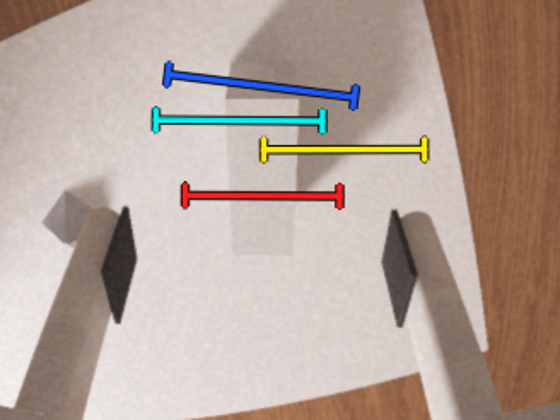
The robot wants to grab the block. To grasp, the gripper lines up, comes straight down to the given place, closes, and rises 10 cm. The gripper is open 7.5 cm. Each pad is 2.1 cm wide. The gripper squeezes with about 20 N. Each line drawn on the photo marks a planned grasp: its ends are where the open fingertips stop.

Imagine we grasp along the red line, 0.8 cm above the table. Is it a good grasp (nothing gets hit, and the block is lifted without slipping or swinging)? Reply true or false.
true
